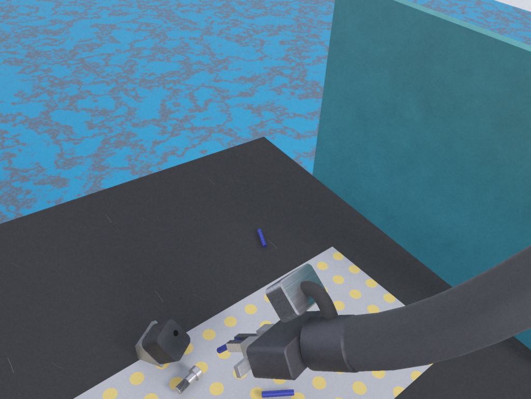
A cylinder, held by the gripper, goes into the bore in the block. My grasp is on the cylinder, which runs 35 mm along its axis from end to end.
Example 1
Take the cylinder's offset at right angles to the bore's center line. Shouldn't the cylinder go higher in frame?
Yes

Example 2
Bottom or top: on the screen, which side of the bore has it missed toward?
bottom

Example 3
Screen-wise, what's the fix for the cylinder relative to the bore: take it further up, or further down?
Take it further up on the screen.

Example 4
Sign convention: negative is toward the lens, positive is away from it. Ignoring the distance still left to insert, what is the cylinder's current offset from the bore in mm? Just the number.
21.4

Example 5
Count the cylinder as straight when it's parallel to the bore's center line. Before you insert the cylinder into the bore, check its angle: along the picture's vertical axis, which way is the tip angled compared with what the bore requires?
Down

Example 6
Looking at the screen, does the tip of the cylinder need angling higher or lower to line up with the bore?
Higher
